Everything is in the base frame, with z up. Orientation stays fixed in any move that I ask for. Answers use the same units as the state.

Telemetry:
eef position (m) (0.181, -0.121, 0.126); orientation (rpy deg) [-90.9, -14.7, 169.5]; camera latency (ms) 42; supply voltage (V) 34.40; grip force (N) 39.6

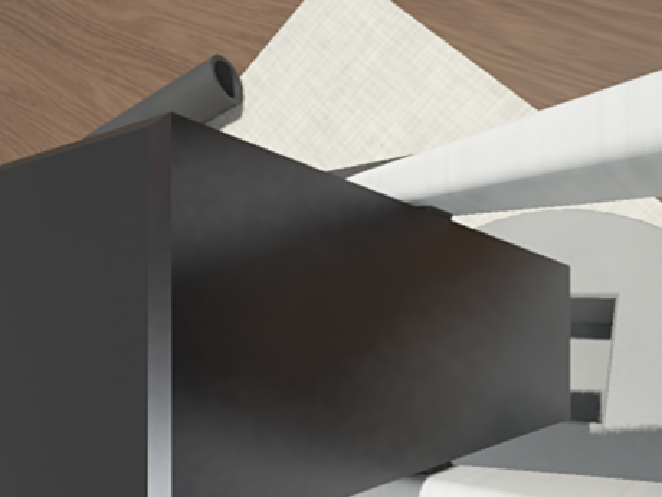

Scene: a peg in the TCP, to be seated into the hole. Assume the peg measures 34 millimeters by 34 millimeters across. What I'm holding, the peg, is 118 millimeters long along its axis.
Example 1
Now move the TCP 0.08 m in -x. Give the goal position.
(0.101, -0.121, 0.126)
